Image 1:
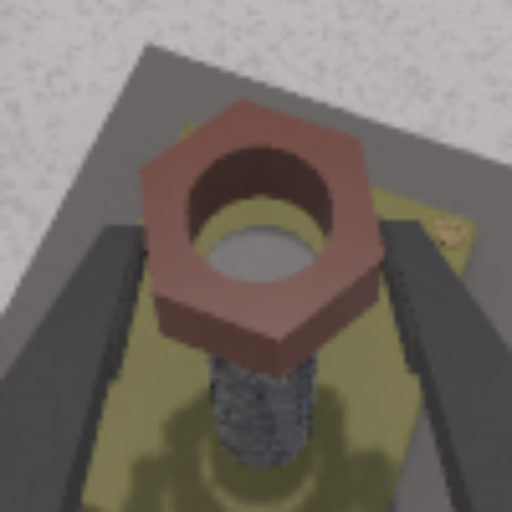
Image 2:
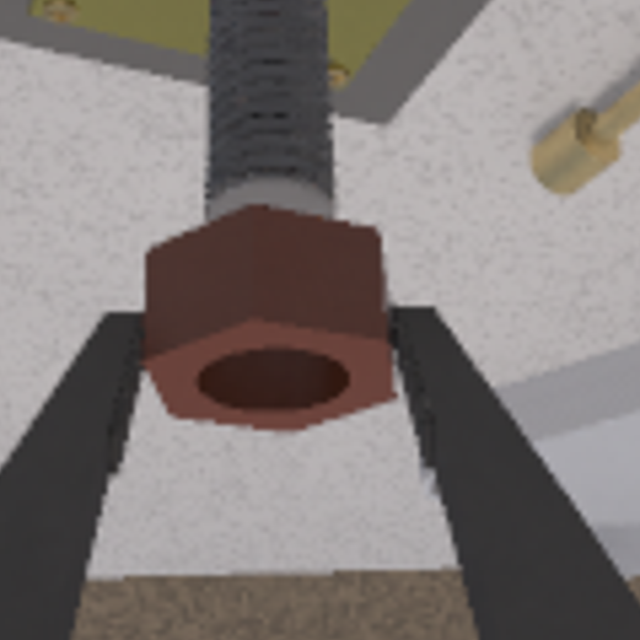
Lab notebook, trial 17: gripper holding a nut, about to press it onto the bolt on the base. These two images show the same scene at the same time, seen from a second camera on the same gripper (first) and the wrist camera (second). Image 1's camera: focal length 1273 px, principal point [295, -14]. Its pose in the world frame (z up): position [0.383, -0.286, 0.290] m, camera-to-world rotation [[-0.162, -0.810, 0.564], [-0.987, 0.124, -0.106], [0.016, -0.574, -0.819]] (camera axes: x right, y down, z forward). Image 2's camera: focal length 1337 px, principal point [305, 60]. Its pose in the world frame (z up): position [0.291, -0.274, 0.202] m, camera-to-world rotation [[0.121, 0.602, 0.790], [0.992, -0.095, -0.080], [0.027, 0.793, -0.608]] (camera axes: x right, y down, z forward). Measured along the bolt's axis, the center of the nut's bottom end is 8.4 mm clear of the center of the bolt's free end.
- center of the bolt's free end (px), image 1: [261, 280]
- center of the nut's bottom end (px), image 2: [271, 268]
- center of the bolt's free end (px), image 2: [270, 218]
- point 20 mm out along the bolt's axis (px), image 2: [272, 345]
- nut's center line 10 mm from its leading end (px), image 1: [260, 233]
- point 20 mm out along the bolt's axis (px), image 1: [260, 226]
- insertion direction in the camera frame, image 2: [-0.03, -0.79, 0.61]
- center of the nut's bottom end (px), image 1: [260, 260]
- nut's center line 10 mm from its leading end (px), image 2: [272, 333]
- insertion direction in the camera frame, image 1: [-0.02, 0.57, 0.82]
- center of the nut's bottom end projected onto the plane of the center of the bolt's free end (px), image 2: [271, 217]
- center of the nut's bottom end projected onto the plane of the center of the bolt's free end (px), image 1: [261, 282]
